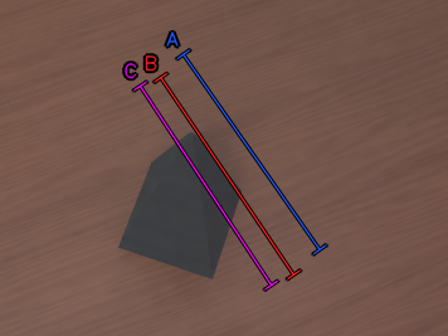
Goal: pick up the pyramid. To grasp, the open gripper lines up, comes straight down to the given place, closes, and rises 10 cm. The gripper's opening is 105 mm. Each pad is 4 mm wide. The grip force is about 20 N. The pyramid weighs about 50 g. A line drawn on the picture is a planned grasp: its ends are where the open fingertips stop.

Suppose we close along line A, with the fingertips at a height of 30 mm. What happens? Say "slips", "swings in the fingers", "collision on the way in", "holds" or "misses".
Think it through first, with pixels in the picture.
Open fingertips: [183, 54] and [319, 249]
Way in: clear.
Between the pads: nothing. They close 13 mm to the side of it.
Answer: misses
